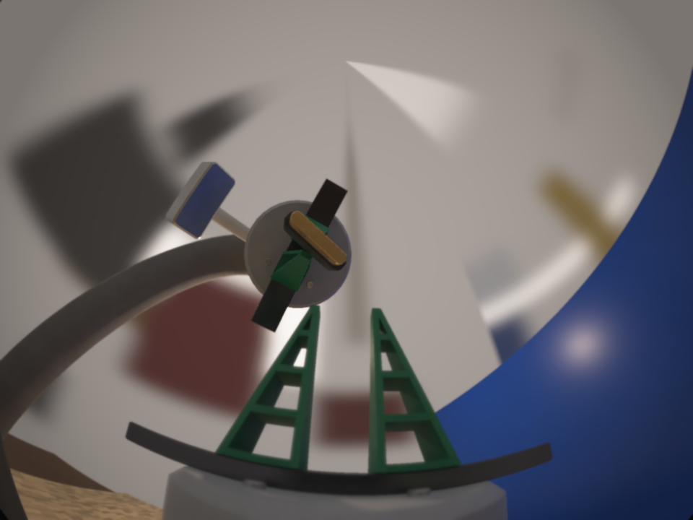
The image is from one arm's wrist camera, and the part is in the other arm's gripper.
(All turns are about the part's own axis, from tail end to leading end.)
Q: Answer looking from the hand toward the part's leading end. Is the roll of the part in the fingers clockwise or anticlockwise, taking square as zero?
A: Anticlockwise
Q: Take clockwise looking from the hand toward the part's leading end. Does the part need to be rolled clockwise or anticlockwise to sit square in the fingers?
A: Clockwise
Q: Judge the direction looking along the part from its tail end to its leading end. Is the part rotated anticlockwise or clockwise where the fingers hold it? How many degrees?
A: 14 degrees anticlockwise
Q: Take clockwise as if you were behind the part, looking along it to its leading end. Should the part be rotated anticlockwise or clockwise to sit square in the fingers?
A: Clockwise
